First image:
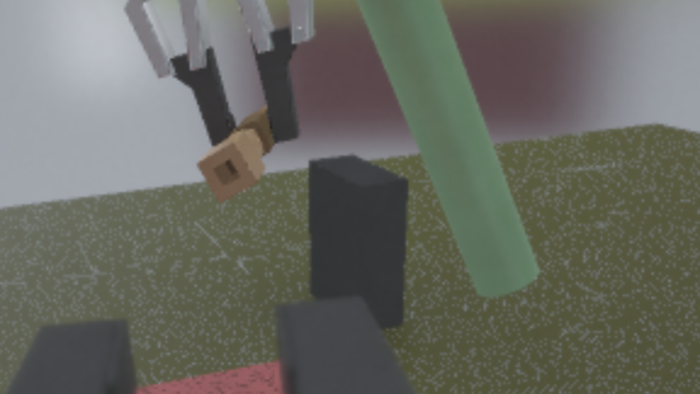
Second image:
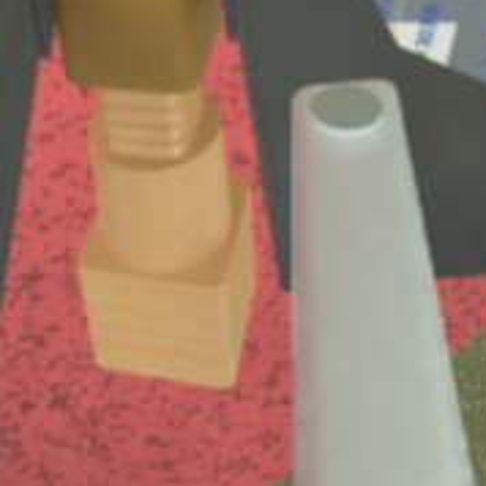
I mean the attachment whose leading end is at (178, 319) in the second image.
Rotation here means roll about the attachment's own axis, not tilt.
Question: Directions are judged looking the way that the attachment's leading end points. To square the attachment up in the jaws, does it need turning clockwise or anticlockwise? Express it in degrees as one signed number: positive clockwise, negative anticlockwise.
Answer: -16
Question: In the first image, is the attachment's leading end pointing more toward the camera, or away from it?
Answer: Toward
